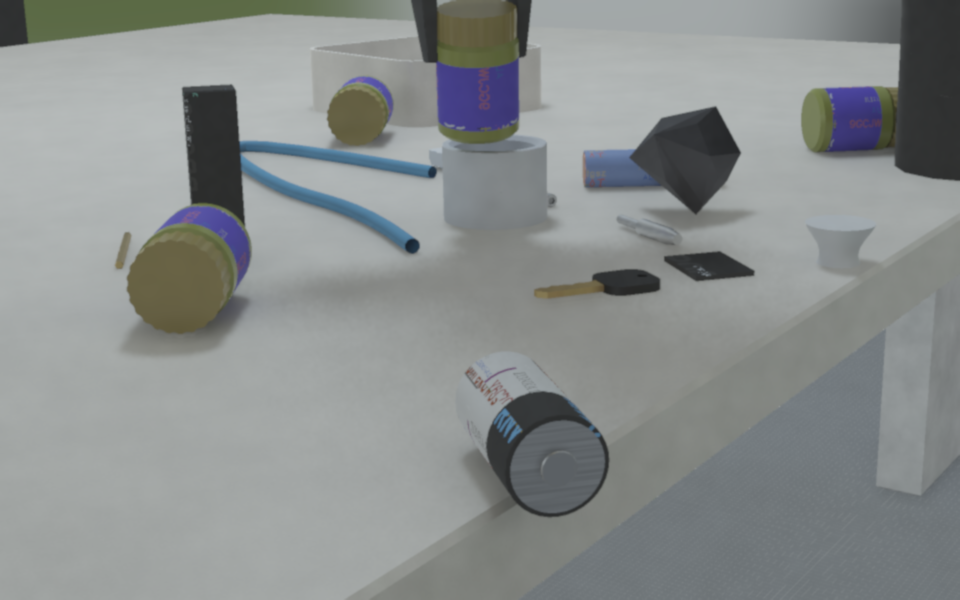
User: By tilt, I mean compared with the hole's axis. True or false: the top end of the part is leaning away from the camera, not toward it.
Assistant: False
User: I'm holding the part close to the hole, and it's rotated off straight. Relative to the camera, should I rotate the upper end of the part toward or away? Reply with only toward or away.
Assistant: away
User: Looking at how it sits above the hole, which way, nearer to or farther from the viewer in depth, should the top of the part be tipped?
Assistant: Away from the viewer
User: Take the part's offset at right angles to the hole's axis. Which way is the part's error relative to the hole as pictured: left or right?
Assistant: Left
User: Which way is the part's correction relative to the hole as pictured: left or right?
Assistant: Right
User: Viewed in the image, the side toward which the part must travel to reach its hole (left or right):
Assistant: Right
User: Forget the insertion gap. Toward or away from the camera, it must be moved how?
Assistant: Away from the camera
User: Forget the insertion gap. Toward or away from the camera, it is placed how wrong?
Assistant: Too much toward the camera
